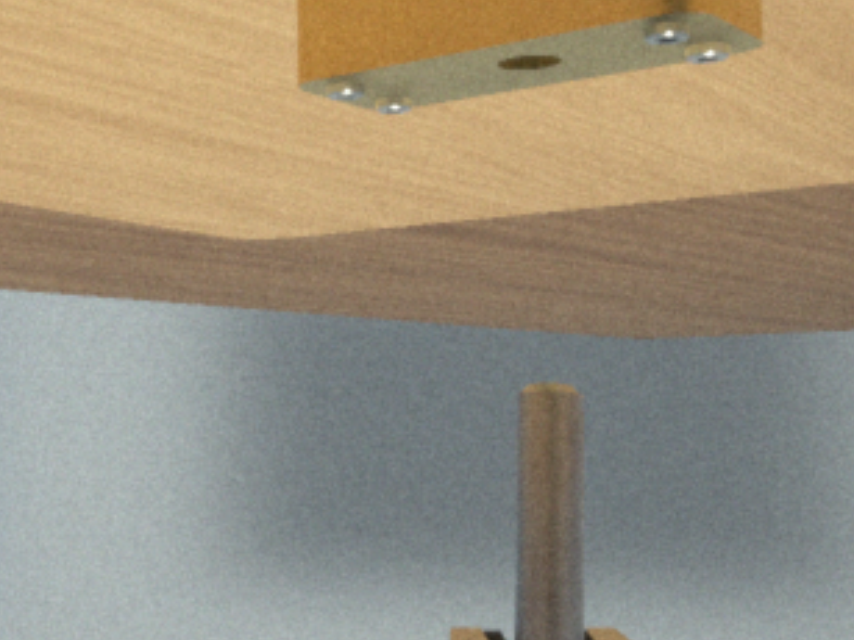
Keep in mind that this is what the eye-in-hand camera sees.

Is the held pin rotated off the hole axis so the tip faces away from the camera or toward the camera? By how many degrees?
10° away

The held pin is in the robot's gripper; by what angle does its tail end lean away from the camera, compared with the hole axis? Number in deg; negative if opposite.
-10

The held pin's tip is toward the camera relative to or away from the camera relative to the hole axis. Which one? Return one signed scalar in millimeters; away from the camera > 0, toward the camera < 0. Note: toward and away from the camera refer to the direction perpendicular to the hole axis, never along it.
-3.5

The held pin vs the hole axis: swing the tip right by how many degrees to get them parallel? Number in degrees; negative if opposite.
-2

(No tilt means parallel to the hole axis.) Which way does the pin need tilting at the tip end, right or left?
Left

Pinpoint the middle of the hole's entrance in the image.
(529, 62)

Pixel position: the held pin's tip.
(550, 387)

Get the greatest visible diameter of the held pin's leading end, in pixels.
45

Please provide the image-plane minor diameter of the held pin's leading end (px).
8

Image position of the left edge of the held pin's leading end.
(527, 386)

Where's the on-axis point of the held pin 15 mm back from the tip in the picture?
(549, 519)

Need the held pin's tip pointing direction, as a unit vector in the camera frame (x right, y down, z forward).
[0.09, -0.97, 0.25]

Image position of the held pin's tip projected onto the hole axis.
(539, 387)

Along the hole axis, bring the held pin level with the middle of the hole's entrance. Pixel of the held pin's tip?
(539, 55)

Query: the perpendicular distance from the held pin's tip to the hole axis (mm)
3.7
